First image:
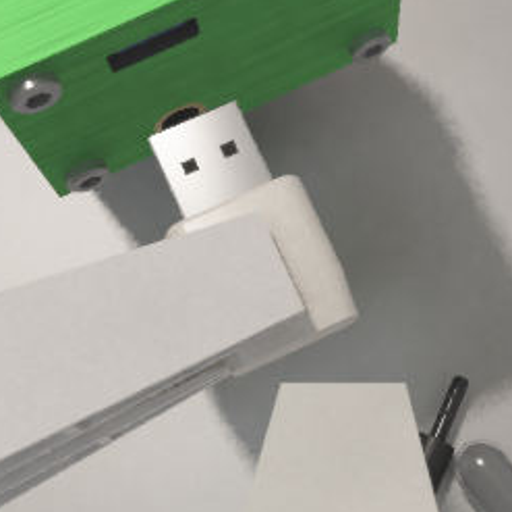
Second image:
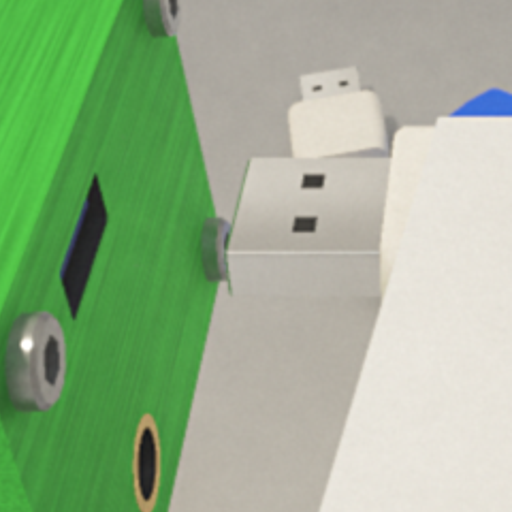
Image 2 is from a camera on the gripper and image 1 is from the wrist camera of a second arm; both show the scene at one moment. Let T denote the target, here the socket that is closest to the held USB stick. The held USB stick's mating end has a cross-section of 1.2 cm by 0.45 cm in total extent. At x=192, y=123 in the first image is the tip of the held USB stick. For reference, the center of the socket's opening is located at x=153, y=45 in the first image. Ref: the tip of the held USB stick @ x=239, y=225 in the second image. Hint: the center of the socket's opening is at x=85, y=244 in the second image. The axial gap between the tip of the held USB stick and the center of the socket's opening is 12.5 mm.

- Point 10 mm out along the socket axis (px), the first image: x=185, y=109
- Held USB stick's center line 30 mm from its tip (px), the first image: x=291, y=337
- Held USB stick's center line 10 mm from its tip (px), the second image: x=365, y=225
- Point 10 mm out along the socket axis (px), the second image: x=209, y=235
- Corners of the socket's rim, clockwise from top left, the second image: x=95, y=169, x=108, y=218, x=73, y=324, x=58, y=273
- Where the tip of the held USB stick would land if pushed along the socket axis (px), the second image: x=82, y=236
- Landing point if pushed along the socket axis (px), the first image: x=152, y=42
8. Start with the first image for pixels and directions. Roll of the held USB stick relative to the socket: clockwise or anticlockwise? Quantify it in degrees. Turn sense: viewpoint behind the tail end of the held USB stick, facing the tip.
0°
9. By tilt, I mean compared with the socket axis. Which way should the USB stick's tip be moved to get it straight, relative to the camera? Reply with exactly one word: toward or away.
away
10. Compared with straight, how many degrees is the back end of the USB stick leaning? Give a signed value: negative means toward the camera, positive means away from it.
+4°
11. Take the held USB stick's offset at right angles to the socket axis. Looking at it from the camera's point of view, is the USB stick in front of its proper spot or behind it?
front
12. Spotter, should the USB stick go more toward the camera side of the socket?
No
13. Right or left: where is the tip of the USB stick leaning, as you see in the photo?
right
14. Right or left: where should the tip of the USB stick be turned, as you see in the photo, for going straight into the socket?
left
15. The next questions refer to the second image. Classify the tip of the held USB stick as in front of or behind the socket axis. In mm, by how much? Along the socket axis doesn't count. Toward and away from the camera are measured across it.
In front, 0.6 mm
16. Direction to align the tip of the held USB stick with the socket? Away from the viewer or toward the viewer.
Away
